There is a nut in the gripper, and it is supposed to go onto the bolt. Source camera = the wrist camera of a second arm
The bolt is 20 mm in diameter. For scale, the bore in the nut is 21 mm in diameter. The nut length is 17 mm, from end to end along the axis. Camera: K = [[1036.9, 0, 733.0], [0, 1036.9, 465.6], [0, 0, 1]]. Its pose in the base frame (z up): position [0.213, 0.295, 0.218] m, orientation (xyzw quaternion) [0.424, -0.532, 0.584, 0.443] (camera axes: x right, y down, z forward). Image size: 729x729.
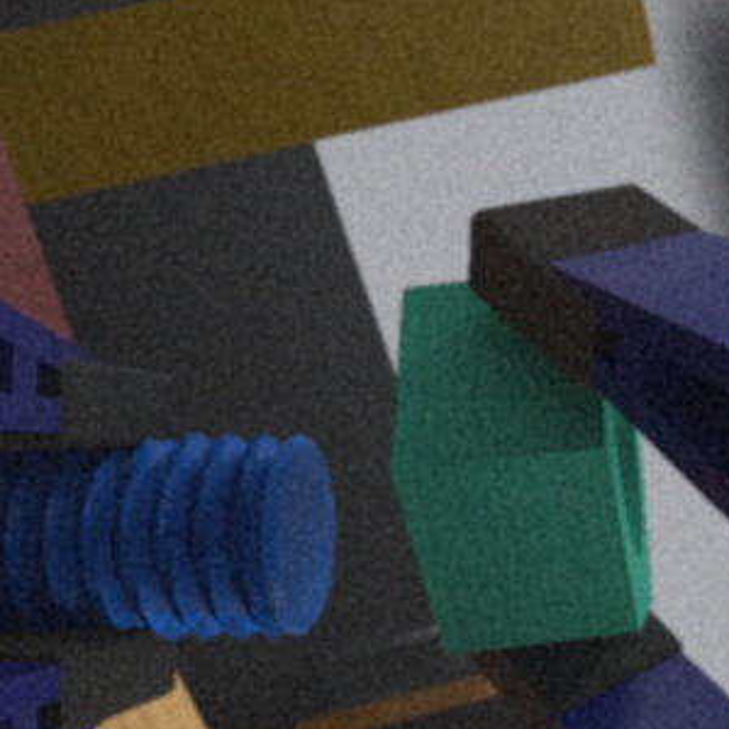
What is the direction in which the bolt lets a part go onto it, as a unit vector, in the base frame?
[0.24, 0.03, -0.97]
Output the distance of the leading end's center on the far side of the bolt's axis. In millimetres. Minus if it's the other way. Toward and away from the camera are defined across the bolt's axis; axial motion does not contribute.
-3.7
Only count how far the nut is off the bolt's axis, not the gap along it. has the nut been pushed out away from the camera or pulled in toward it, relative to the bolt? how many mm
pulled in toward the camera, 3.7 mm
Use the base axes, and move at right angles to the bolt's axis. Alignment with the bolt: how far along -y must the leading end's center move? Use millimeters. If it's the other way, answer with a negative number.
3.8
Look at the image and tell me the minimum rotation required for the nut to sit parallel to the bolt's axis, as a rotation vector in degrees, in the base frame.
[5, -6, 1]
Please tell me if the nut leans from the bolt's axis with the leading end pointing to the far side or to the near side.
far side
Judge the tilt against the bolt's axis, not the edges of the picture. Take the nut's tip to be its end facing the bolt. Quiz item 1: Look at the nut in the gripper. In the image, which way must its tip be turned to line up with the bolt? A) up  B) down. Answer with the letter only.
A
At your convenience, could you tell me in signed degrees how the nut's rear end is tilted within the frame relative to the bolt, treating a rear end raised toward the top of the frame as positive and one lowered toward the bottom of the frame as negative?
+6°
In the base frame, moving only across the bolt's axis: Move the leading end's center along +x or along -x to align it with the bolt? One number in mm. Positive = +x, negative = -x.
-5.9
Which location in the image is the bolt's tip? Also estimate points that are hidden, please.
[308, 534]
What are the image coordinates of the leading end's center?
[450, 470]
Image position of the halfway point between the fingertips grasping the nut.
[540, 439]
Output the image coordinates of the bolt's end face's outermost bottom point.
[307, 627]
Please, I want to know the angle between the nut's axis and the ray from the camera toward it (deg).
76°
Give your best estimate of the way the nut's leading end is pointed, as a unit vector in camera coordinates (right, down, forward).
[-0.99, 0.12, -0.01]
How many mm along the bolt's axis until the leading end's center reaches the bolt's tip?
14.2 mm
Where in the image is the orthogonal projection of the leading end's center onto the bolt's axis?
[457, 534]
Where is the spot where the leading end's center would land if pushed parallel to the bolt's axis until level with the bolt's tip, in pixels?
[296, 470]
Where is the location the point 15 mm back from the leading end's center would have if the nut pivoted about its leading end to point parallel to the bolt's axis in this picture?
[608, 470]
